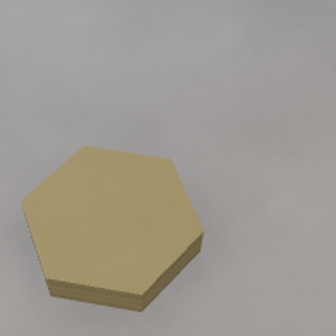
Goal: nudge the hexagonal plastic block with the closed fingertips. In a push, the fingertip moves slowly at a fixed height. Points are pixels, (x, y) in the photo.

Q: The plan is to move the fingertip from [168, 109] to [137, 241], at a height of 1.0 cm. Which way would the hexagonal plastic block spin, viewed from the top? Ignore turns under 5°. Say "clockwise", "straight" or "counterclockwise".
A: clockwise
